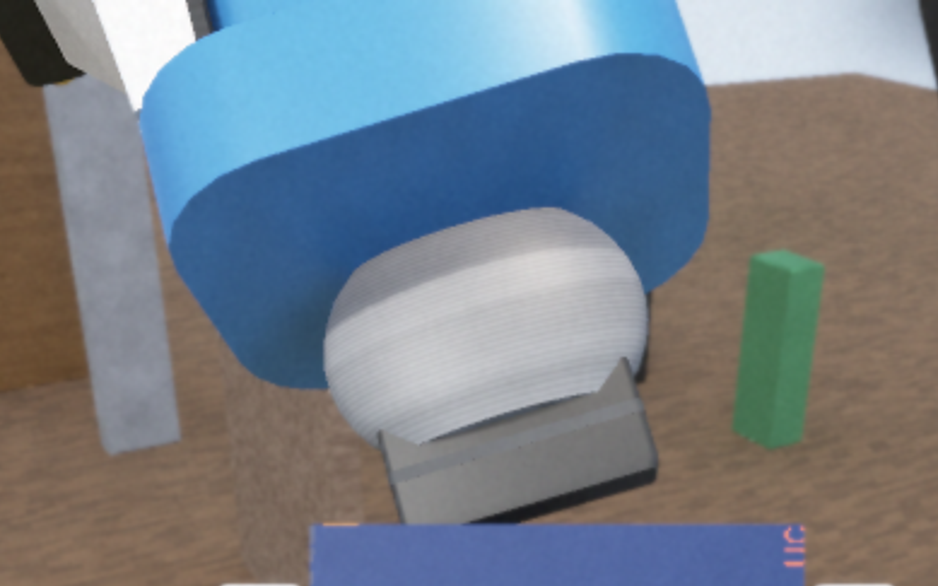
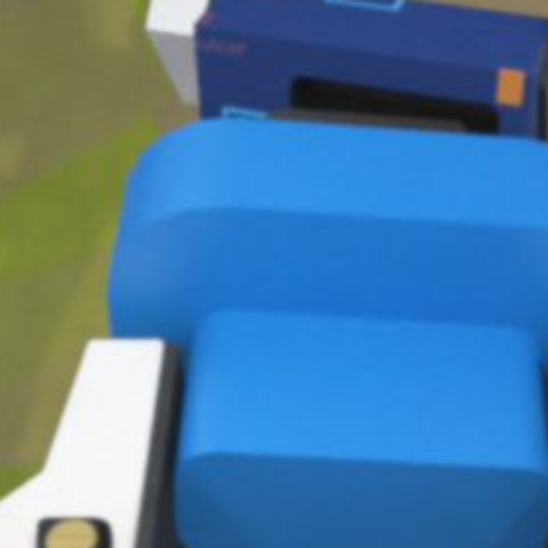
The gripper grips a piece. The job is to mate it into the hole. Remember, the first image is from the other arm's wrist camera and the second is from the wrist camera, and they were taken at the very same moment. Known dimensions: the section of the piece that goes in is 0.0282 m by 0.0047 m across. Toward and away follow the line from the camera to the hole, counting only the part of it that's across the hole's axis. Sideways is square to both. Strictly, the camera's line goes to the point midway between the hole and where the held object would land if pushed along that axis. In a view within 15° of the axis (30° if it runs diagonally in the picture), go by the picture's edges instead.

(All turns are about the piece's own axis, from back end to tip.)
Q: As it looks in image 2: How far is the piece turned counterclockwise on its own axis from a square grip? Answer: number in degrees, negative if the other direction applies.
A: -5
